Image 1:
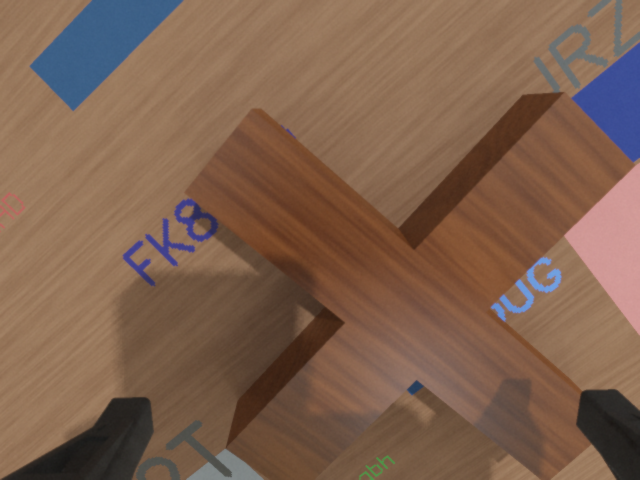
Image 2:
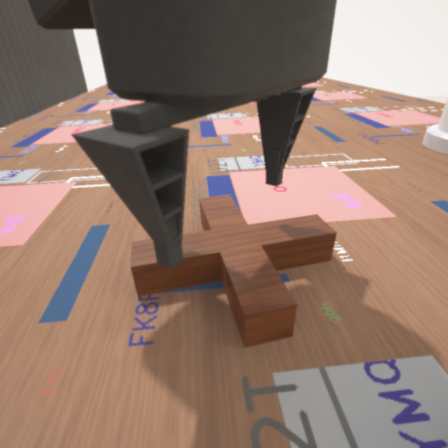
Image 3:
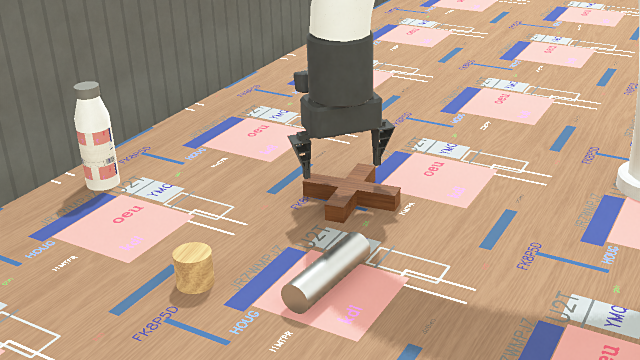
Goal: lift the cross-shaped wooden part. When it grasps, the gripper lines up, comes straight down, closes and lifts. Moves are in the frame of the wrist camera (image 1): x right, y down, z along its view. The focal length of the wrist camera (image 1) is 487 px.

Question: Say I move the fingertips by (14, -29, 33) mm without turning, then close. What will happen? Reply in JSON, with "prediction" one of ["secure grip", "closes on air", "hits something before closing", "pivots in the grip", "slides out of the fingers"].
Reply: {"prediction": "secure grip"}

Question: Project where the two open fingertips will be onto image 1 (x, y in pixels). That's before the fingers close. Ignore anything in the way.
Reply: (249, 257) and (563, 253)

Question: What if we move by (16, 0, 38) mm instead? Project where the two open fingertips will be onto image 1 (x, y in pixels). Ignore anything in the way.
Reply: (260, 364) and (560, 359)
